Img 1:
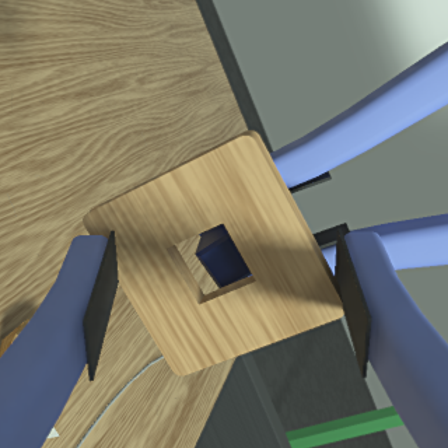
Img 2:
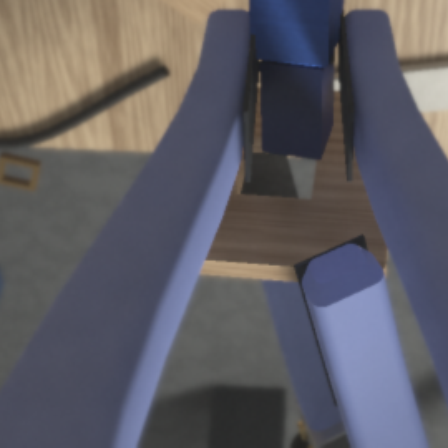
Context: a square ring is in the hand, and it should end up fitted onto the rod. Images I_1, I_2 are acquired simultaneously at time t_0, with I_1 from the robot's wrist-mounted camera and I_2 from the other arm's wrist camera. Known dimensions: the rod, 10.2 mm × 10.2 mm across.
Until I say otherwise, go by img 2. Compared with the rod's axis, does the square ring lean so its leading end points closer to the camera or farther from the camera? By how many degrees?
Closer, 12°
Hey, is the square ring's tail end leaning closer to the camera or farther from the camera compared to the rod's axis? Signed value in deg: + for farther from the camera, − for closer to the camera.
12
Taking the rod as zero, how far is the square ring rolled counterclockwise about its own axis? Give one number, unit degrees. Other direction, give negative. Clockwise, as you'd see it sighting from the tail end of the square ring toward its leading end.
-6
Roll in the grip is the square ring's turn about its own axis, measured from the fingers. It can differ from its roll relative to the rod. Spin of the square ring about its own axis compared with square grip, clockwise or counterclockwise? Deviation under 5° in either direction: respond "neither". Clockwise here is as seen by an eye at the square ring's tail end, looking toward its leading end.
Counterclockwise
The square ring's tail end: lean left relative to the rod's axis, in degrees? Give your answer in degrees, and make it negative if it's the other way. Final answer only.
-3
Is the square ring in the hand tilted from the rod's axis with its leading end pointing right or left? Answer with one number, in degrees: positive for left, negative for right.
3
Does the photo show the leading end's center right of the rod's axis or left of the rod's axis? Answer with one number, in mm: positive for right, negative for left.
-3.6
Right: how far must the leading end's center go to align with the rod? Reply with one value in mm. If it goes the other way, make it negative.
3.6
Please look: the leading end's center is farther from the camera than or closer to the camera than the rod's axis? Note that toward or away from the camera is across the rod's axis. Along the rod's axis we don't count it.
Farther
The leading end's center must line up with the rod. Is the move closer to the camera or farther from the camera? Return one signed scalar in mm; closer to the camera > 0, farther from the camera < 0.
1.0
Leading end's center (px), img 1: [216, 256]
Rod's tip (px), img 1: [228, 262]
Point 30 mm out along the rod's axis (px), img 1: [218, 315]
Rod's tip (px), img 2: [298, 142]
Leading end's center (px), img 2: [278, 166]
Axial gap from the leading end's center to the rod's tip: 5.8 mm
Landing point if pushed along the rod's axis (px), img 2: [277, 139]
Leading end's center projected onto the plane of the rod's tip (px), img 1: [218, 247]
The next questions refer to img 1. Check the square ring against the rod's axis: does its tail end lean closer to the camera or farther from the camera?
Farther
